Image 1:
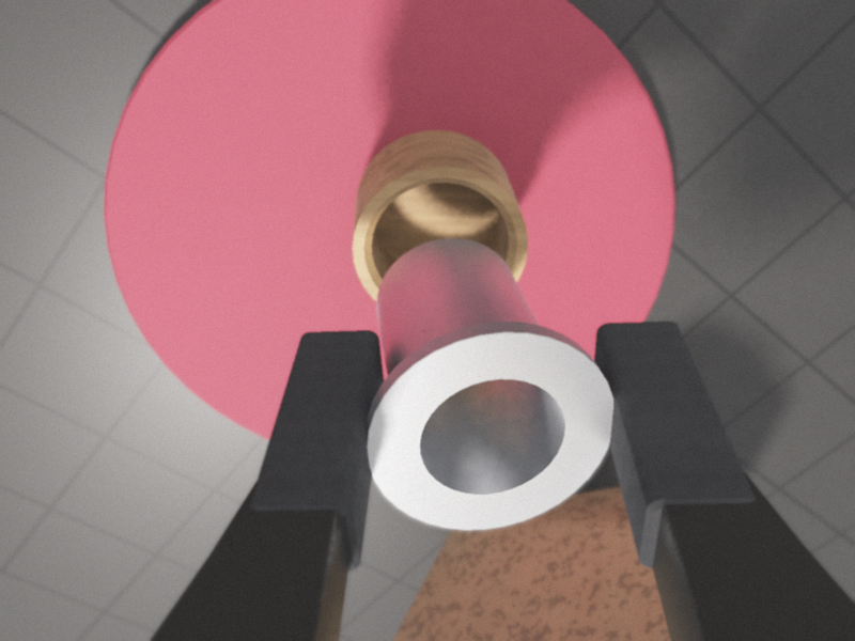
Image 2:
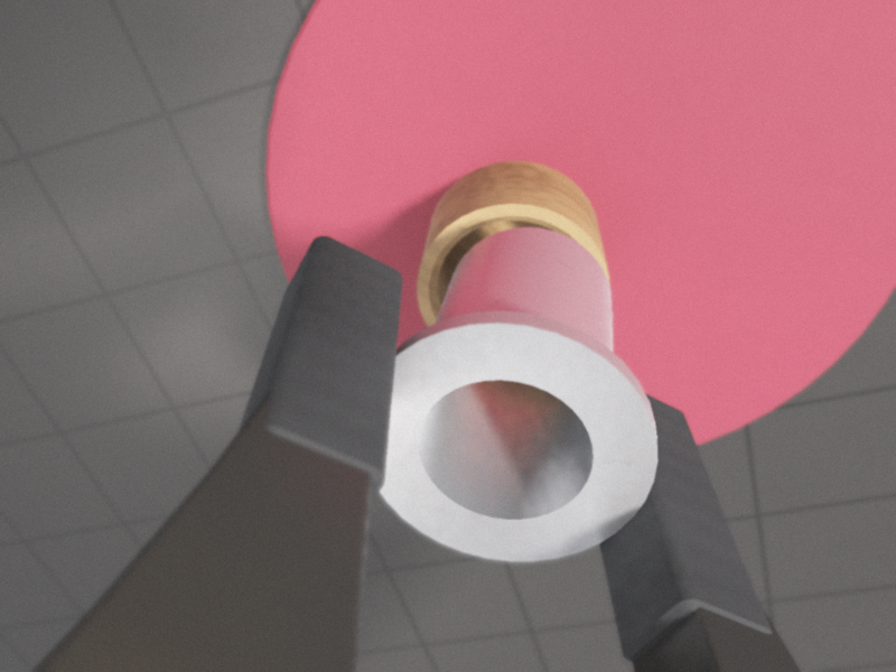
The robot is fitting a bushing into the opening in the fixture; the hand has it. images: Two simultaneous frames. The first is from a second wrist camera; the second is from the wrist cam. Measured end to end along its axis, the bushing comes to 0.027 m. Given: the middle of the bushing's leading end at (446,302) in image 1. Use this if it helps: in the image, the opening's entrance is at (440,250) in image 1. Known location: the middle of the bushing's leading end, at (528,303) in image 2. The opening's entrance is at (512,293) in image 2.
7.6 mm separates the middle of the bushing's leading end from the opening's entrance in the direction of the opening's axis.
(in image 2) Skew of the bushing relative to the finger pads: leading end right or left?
Right
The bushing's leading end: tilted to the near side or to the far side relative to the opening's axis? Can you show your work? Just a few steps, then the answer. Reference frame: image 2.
Leading end at (528,303)
20 mm back along its center line: (512,405)
If it were straight, that would be at (531,413)
The difference has a component of 6.8 px to the near side
At about 8.91 px/mm, that's 6.8 / 8.91 = 0.8 mm
Its back end leans asin(0.8 / 20) = 2° that way, so its leading end points to the far side
So: Far side
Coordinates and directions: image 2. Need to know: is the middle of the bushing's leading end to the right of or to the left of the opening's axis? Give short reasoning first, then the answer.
Leading end at (528,303), opening at (512,293)
Gap along the axis ≈ 7.6 mm
Pushed straight in, it lands at (528,271)
Its miss has a component of 15.9 px right
Scale that way ≈ 8.3 px/mm
Offset = 15.9 / 8.3 = 1.9 mm
So: Right
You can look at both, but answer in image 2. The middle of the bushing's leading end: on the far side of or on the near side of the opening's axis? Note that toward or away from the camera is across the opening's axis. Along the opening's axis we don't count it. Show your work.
Image 2: leading end at (528,303), opening at (512,293)
Image 1: leading end at (446,302), opening at (440,250)
Let g be the gap along the axis, d the offset away from image 2's camera, and s the offset to the right in image 2
s ≈ 1.9 mm
In image 2 it looks 1.0 mm out along the axis: 0.48 g + 0.88 d - 0.02 s = 1.0
In image 1 it looks 6.6 mm out along the axis: 0.46 g - 0.78 d + 0.42 s = 6.6
Solving: g = 7.6 mm, d = -3.0 mm
So: Near side
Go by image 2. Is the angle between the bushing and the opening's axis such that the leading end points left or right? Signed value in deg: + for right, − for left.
5
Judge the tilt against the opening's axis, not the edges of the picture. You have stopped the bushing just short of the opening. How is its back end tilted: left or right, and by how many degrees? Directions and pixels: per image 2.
Left, 5°
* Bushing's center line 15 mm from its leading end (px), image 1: (469,369)
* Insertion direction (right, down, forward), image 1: [-0.05, -0.53, 0.84]
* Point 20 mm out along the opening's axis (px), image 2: (510,390)
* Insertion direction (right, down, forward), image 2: [0.08, -0.53, 0.84]
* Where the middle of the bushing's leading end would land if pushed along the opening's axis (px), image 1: (442,274)
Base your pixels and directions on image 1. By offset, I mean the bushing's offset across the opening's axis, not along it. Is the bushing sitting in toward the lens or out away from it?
out
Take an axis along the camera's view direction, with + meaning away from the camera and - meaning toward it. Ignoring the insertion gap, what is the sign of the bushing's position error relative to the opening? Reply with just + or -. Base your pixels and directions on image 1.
+
